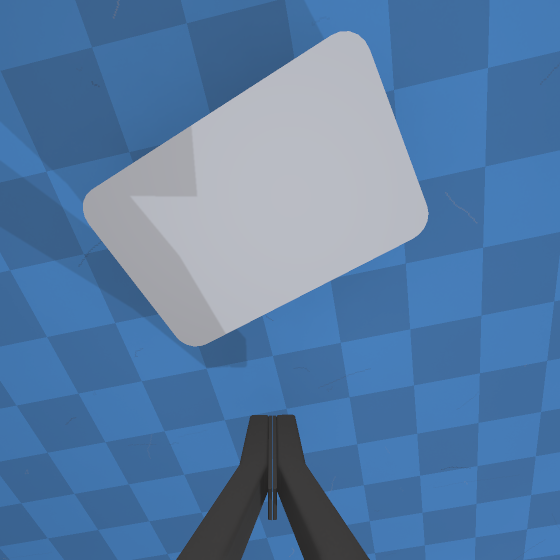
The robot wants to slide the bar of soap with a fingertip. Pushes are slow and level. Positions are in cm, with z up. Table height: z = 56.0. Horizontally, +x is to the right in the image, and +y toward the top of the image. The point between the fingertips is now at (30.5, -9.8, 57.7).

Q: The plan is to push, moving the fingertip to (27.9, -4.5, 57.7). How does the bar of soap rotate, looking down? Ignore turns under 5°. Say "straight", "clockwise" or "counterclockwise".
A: clockwise

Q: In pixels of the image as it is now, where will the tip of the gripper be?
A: (189, 303)
